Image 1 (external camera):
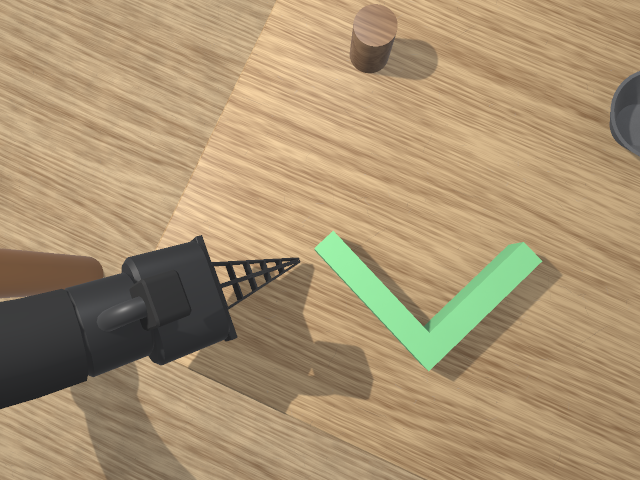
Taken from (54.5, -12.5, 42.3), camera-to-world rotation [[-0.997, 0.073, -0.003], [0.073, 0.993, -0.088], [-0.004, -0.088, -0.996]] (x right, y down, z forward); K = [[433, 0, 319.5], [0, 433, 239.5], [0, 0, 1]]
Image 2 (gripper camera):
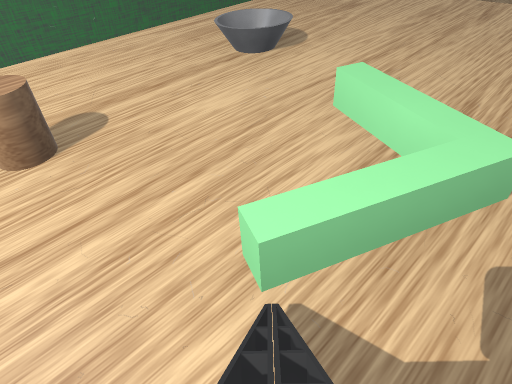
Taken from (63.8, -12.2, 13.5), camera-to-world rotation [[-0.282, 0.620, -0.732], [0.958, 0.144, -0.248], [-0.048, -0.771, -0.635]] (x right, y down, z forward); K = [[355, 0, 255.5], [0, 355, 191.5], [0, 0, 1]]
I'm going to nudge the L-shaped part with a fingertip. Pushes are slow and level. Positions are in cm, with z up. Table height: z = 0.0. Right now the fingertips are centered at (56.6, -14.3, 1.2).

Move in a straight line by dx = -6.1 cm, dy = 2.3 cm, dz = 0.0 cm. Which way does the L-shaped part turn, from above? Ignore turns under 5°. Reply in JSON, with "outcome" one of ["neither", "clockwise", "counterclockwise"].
{"outcome": "clockwise"}

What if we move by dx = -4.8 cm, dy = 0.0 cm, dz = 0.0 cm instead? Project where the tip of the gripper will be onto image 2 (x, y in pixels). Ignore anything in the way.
(297, 226)

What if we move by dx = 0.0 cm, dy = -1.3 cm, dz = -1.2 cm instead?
(242, 323)
